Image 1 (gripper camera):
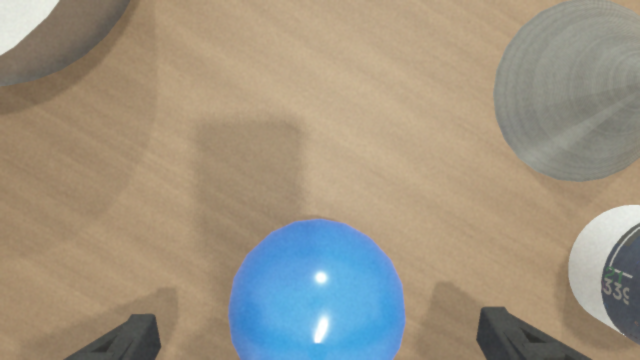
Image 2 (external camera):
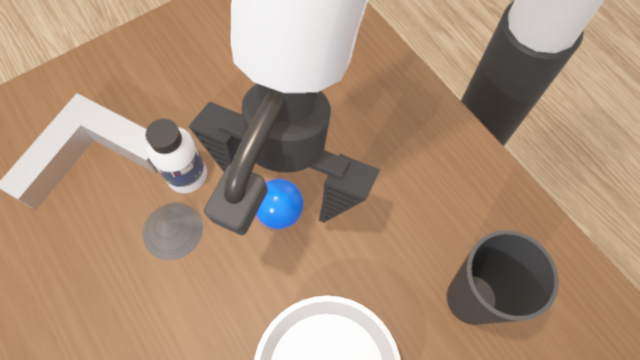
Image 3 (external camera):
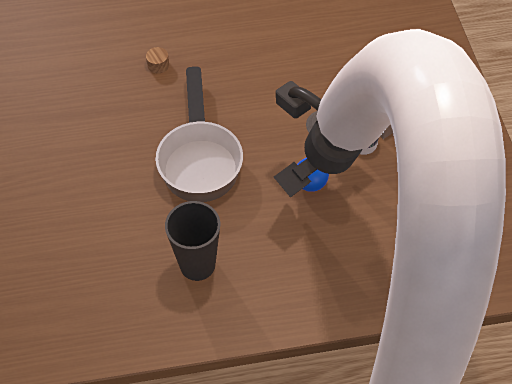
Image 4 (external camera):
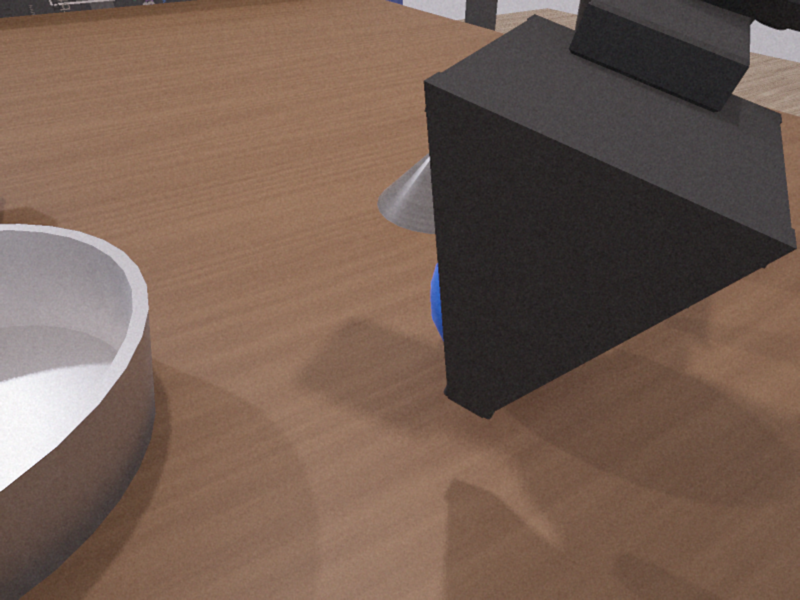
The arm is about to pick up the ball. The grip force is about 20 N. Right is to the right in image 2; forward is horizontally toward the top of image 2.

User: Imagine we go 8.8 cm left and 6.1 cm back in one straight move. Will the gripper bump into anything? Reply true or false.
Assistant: true
